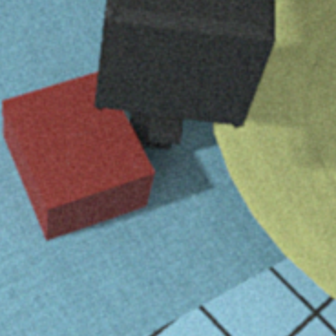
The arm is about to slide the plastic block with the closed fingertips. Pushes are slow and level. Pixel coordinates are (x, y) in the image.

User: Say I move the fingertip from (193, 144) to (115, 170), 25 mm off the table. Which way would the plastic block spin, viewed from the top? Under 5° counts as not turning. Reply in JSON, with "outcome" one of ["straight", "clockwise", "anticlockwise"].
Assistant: {"outcome": "clockwise"}
